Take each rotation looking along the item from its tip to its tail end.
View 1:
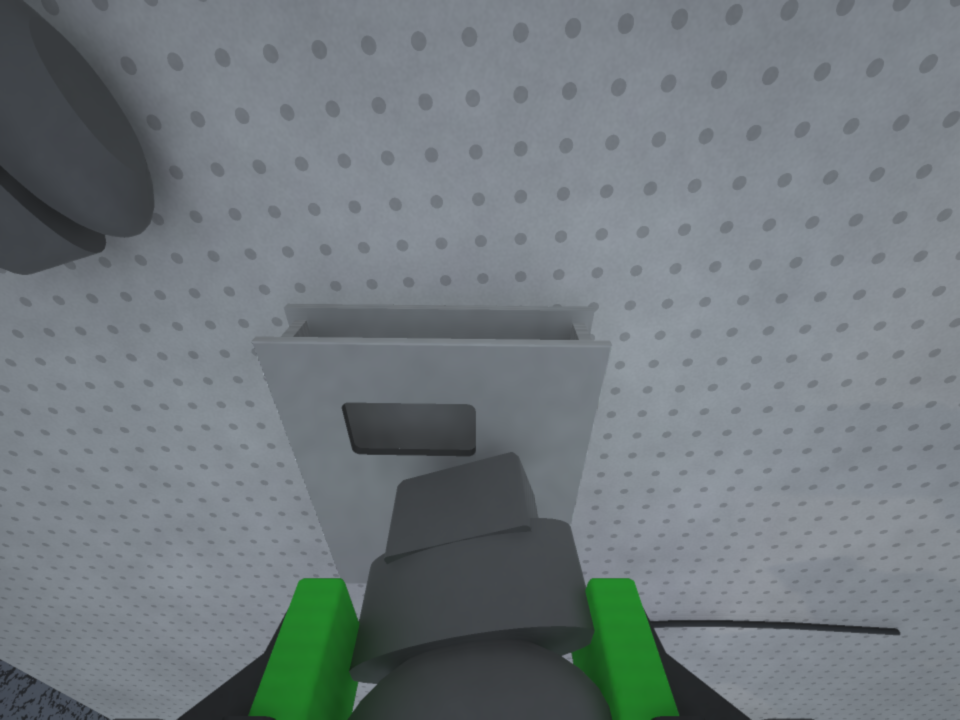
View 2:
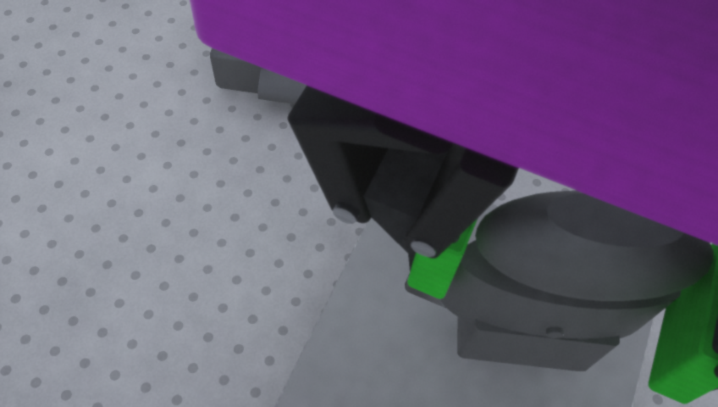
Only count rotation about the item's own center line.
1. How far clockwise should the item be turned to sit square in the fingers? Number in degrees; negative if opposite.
-19
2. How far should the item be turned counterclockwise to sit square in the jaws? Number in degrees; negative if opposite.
19
